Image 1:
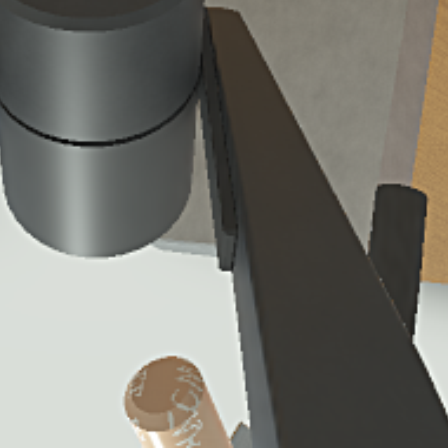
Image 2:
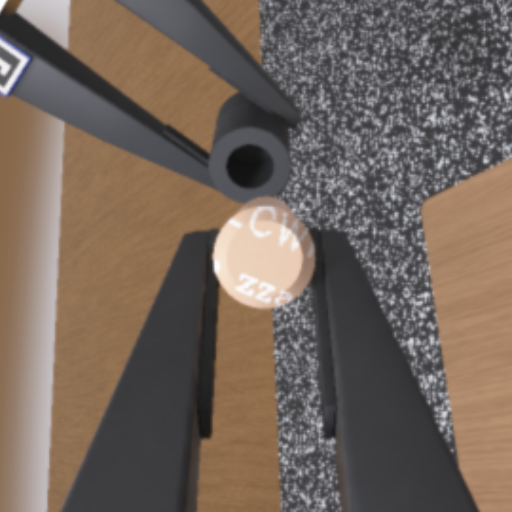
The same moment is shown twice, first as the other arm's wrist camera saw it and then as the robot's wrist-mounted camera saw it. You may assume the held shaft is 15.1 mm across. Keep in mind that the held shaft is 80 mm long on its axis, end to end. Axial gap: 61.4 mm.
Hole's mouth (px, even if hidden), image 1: (97, 173)
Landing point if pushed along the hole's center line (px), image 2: (266, 141)
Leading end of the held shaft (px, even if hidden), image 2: (265, 227)
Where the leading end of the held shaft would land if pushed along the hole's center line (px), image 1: (169, 177)
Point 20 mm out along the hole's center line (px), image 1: (99, 252)
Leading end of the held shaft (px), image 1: (160, 385)

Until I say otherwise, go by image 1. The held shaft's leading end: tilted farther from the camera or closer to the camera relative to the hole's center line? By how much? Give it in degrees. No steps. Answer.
13 deg farther

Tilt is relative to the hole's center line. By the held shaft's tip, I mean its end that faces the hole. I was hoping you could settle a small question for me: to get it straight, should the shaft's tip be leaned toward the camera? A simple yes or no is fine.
Yes
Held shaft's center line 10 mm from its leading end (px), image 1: (176, 422)

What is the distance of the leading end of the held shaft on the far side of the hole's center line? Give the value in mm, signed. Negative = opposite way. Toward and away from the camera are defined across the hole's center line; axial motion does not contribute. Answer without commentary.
-0.4

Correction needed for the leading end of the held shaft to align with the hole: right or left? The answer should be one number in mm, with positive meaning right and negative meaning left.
-10.2

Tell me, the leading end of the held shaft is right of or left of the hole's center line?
Right
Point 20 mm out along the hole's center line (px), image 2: (248, 191)
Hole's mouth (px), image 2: (249, 166)

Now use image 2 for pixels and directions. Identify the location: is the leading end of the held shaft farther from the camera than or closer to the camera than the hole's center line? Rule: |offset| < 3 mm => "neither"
Closer

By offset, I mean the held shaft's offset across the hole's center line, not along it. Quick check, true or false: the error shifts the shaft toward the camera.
True

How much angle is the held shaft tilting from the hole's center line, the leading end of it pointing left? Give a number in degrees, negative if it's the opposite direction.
-1

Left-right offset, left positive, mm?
-5.0 mm

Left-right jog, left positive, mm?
5.0 mm
